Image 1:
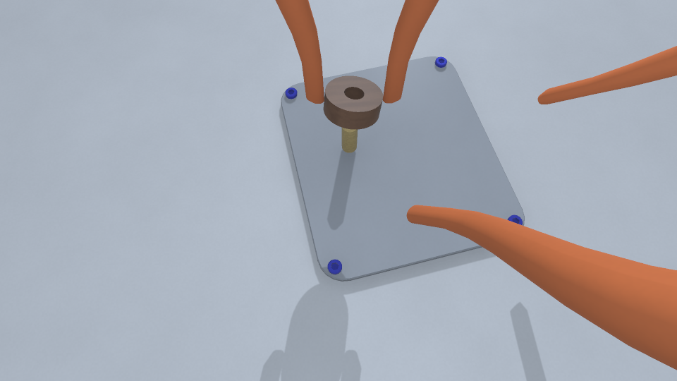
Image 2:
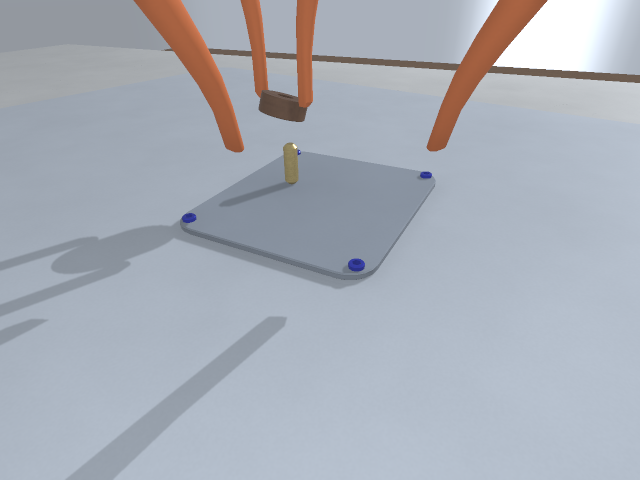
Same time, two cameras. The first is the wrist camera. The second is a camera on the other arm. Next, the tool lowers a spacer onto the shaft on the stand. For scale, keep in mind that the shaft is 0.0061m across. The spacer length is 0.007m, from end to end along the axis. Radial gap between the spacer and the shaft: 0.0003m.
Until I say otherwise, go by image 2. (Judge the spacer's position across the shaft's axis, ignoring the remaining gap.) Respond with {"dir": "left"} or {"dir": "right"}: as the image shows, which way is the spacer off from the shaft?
{"dir": "left"}
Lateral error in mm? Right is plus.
-2.8 mm
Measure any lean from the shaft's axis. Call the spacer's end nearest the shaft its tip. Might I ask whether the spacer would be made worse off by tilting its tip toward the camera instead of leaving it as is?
Yes
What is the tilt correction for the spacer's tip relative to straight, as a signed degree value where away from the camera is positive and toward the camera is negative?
+6°
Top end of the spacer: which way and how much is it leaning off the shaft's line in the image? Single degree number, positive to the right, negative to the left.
15°
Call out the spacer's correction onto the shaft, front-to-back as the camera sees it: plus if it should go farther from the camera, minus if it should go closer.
+2.9 mm
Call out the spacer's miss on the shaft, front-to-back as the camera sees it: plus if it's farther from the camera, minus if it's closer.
-2.9 mm
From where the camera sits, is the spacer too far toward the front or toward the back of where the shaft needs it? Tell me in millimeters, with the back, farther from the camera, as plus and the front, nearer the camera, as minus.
-2.9 mm
